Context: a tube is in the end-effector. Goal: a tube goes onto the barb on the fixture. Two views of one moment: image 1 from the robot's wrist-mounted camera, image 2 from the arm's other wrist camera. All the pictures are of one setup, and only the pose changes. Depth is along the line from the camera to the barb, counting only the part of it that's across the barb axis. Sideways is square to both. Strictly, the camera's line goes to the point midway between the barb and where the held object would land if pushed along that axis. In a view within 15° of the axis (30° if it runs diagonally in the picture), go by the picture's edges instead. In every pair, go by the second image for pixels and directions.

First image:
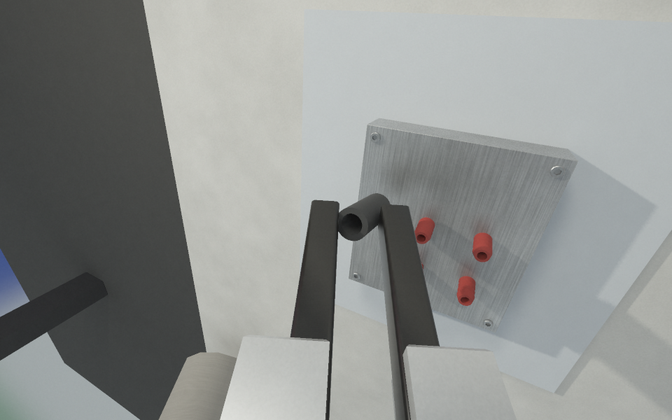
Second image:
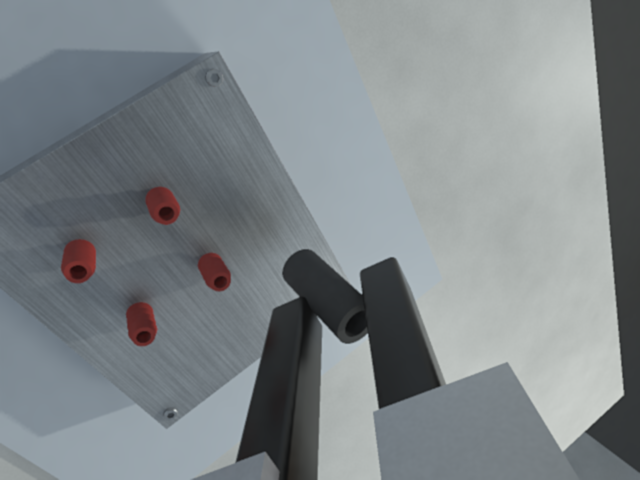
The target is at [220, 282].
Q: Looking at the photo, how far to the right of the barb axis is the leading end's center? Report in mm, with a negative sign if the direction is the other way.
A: +23.3
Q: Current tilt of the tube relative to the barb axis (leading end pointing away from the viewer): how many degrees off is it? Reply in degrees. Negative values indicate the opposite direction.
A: -11
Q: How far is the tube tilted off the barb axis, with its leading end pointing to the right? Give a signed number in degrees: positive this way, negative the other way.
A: -2
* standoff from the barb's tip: 2.4 mm

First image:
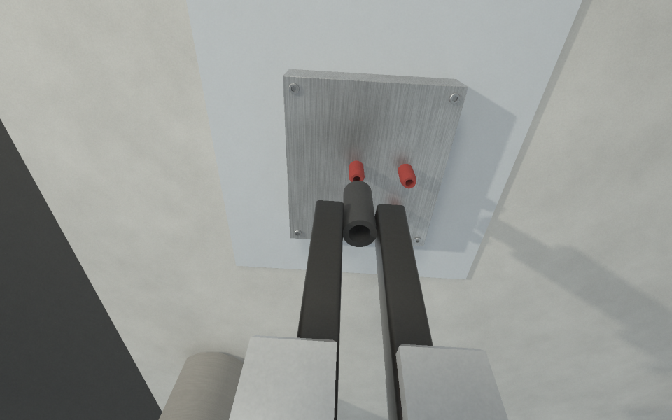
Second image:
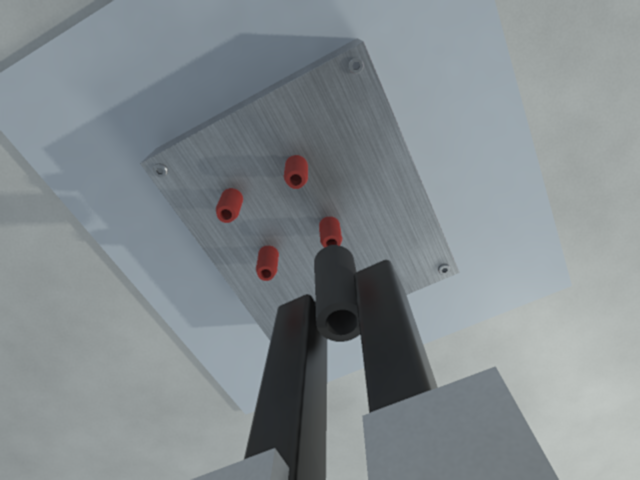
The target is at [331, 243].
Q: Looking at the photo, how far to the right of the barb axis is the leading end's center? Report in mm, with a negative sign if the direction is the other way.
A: 0.0
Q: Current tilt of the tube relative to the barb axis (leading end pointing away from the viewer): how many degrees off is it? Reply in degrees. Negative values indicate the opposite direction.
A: 0
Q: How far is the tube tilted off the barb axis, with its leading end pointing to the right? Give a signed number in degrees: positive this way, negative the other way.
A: 0
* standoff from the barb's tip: 13.6 mm
